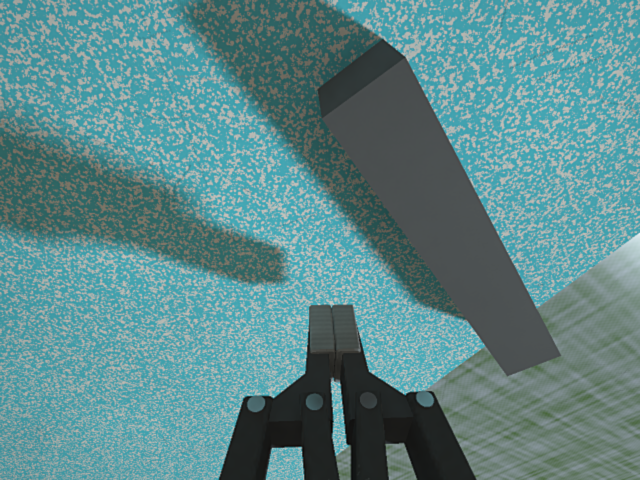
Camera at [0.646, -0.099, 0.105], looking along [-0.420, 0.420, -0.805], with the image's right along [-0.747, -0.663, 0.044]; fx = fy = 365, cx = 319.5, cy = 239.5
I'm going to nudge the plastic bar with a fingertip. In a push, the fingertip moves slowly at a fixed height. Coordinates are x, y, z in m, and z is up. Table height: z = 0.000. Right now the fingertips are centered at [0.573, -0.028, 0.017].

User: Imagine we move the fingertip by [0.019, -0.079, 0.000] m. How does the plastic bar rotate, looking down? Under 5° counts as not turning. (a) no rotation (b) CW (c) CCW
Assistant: b

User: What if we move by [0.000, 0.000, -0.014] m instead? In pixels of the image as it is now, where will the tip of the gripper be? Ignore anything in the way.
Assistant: [328, 292]
